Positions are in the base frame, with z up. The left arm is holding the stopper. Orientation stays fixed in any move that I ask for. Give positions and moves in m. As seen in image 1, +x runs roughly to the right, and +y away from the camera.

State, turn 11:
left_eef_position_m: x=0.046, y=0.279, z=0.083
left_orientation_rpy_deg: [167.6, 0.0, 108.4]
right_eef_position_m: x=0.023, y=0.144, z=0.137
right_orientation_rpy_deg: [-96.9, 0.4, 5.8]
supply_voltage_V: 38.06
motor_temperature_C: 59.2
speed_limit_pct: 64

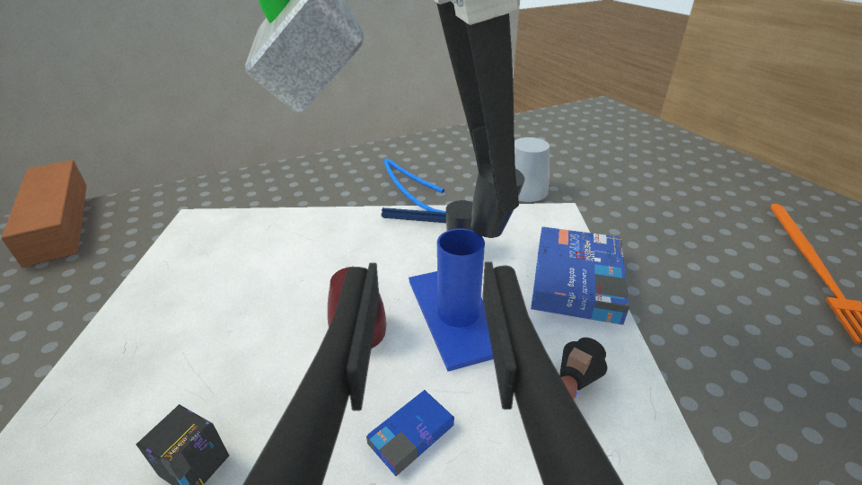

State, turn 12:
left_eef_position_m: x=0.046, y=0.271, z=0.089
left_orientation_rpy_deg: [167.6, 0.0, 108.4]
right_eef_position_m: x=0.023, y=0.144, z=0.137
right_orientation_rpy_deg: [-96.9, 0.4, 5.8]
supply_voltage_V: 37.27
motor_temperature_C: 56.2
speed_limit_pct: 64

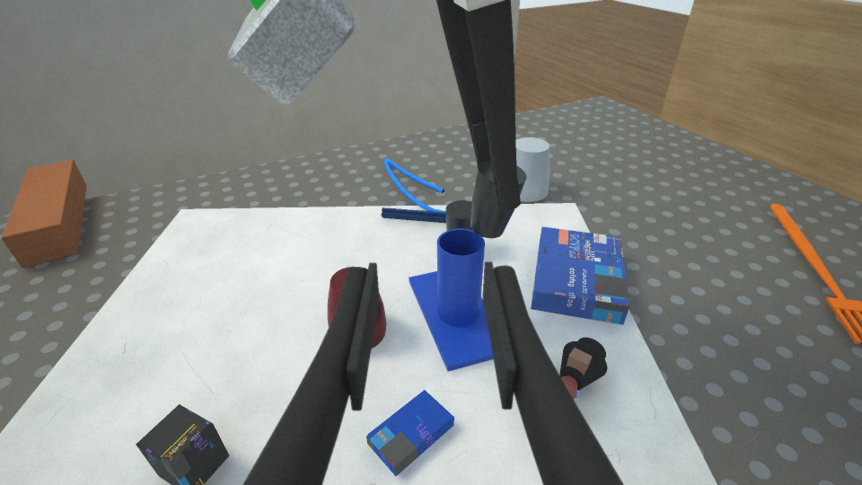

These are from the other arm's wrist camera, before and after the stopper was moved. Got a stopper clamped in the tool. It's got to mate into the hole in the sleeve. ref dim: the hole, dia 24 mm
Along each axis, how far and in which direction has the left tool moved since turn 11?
x=0.000, y=-0.008, z=0.006
